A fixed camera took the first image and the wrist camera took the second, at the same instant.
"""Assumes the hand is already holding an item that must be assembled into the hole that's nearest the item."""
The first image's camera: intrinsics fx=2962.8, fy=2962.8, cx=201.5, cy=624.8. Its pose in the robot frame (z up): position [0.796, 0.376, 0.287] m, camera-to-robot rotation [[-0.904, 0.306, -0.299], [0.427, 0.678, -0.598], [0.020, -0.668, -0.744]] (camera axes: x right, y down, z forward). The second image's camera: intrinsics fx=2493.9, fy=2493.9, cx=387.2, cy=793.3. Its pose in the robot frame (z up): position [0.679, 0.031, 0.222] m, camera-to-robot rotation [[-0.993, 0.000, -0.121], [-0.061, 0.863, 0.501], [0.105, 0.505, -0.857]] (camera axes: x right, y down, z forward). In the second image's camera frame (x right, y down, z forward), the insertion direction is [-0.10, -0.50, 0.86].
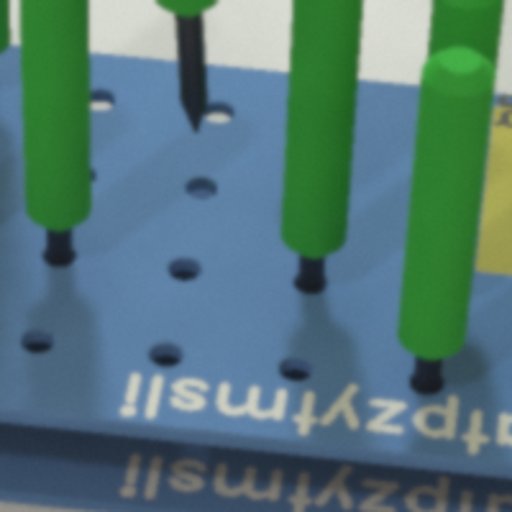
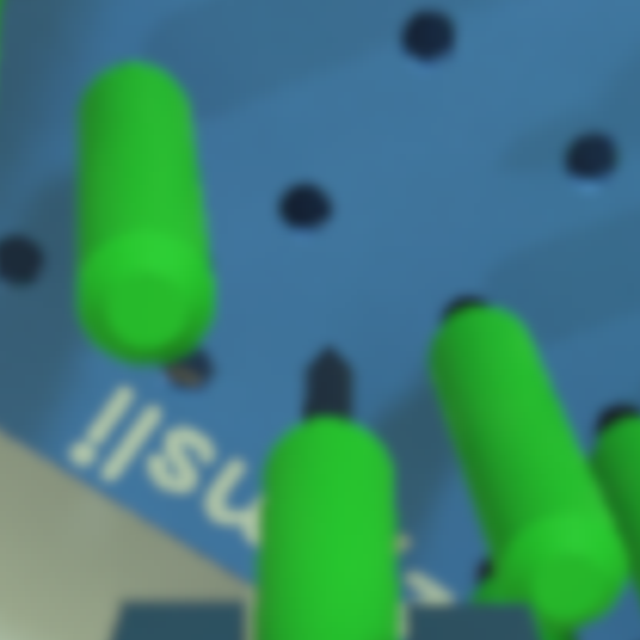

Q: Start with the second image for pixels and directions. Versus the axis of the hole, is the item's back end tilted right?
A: no
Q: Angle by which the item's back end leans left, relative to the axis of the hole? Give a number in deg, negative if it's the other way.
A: 5
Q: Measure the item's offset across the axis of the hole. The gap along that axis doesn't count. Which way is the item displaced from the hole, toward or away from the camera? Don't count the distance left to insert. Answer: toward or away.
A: away
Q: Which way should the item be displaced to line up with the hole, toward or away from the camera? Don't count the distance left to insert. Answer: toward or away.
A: toward
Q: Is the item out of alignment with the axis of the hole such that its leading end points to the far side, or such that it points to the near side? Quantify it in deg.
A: 1° to the near side
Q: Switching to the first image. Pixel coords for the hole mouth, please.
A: (184, 268)
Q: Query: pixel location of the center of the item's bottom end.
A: (196, 132)
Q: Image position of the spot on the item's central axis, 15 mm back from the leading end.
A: (190, 44)
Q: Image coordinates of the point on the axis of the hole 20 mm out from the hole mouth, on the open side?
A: (187, 155)
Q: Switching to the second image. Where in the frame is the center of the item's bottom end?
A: (328, 347)
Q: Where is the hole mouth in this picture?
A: (305, 211)
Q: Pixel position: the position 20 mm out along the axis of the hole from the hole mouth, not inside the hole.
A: (324, 288)
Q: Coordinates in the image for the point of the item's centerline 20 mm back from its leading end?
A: (328, 456)
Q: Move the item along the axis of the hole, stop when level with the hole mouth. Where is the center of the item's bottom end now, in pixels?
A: (303, 241)
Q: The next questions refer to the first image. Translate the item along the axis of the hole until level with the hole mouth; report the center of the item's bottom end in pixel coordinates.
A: (192, 280)
